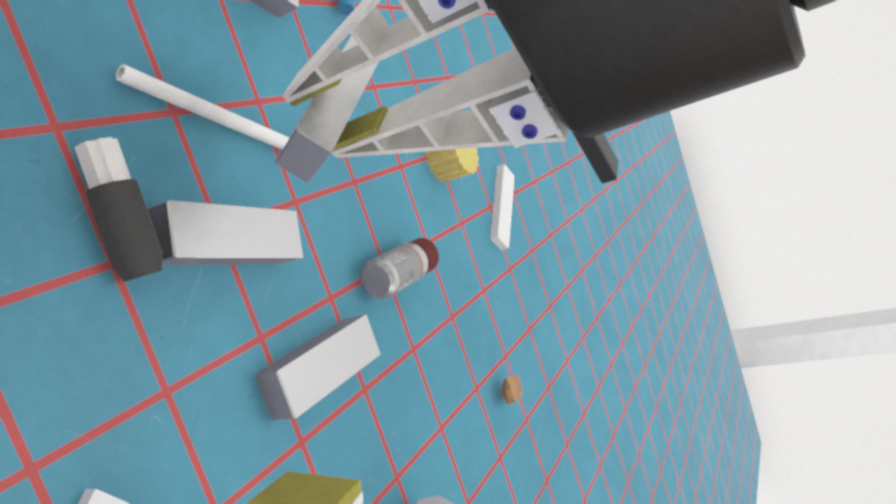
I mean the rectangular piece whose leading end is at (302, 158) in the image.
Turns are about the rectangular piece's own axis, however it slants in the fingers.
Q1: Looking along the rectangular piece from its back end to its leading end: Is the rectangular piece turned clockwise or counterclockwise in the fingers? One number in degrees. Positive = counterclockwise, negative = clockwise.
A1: -23

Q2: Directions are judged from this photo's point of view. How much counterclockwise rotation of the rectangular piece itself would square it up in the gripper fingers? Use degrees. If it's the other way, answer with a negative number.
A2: -23
